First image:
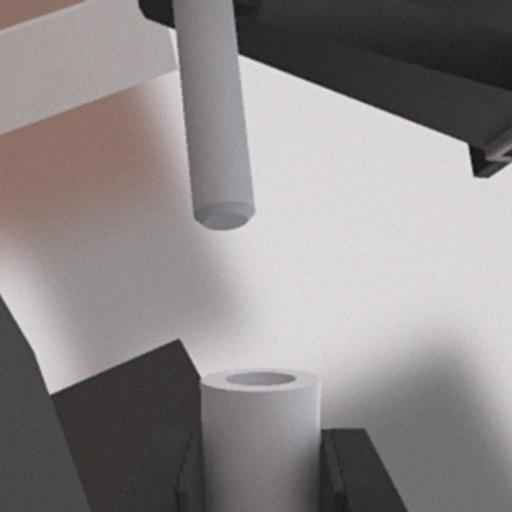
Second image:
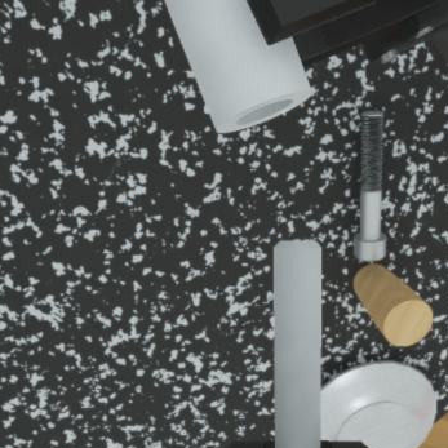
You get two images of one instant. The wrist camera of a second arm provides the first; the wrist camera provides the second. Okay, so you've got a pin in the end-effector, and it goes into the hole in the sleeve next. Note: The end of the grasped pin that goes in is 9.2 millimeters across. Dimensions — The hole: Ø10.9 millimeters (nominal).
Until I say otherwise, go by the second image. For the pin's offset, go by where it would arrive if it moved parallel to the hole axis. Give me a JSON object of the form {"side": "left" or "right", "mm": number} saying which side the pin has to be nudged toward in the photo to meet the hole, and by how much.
{"side": "right", "mm": 2.7}
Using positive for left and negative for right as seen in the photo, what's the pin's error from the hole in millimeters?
+2.7 mm
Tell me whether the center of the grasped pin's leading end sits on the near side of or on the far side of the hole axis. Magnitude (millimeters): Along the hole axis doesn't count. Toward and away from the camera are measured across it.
far side, 4.2 mm
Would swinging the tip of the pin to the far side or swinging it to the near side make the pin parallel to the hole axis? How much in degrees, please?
near side, 3°
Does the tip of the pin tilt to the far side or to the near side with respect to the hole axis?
far side
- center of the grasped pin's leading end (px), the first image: [225, 222]
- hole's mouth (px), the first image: [260, 378]
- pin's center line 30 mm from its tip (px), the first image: [206, 37]
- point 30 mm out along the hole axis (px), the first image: [258, 173]
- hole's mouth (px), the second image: [264, 112]
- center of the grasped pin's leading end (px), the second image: [297, 240]
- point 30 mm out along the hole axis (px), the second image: [324, 271]
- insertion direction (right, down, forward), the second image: [-0.36, -0.92, -0.17]
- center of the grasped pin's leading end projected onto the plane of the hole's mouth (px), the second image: [251, 122]
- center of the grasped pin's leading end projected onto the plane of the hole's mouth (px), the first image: [228, 377]
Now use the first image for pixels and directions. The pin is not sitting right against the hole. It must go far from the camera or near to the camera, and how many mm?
Near to the camera, by 1.0 mm.
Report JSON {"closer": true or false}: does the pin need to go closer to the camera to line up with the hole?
{"closer": true}
